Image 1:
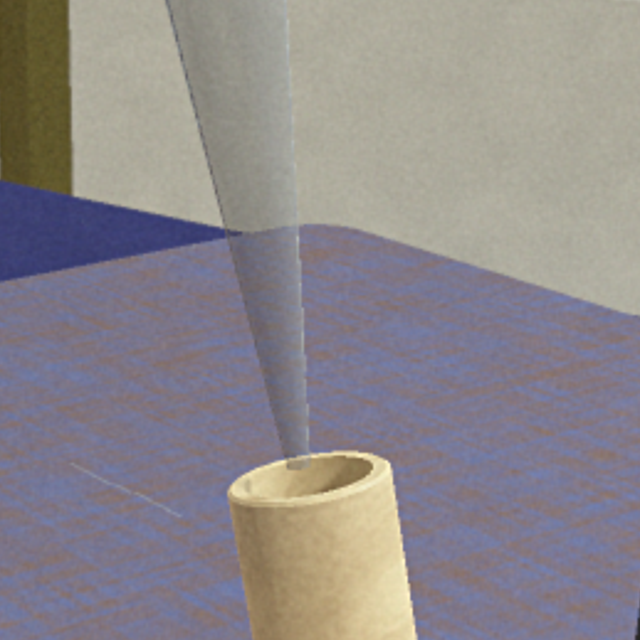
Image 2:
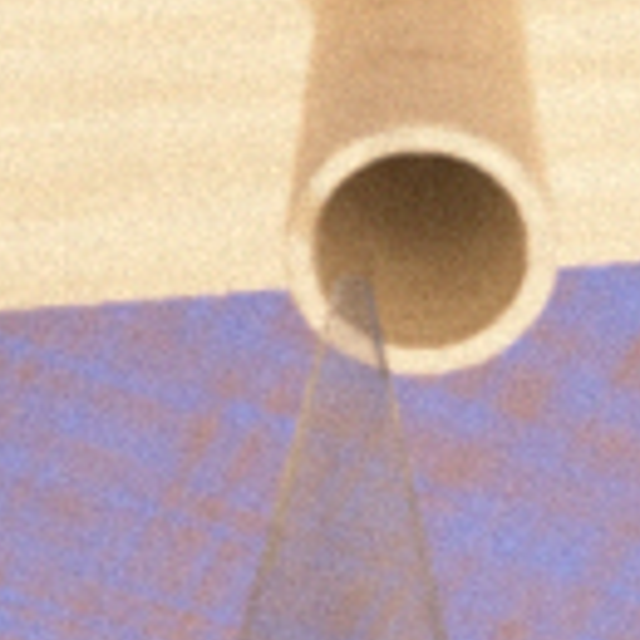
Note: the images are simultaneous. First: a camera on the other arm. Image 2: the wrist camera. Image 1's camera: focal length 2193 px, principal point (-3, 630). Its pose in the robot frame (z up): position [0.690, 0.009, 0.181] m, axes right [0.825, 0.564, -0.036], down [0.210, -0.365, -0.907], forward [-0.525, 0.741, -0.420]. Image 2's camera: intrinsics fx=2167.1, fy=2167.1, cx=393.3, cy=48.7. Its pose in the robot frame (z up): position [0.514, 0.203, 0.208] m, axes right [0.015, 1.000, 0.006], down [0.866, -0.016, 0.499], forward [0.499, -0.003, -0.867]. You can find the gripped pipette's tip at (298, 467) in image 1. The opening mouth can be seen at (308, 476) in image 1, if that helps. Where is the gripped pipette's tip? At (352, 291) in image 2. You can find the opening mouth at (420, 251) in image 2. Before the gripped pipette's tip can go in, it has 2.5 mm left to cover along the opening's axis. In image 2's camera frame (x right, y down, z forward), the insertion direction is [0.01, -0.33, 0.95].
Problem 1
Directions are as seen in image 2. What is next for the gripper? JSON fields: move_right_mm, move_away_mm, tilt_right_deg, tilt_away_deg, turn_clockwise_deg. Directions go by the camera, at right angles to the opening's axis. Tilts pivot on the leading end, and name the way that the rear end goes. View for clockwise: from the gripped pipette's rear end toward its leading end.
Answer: {"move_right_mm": 4.1, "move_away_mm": -1.7, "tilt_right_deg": -1, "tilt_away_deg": 0, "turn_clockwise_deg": 0}
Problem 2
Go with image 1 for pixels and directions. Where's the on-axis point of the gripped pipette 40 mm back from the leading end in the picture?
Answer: (238, 77)
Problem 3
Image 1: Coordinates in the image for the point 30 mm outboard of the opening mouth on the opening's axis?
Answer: (262, 196)
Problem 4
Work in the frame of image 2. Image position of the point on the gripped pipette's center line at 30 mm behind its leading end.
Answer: (346, 558)
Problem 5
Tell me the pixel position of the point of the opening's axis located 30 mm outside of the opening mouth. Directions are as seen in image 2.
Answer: (419, 504)
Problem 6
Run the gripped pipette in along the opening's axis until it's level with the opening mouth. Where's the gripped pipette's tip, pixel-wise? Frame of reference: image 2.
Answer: (353, 274)
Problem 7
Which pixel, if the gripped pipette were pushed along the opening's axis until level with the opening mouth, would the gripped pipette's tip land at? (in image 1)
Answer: (302, 489)
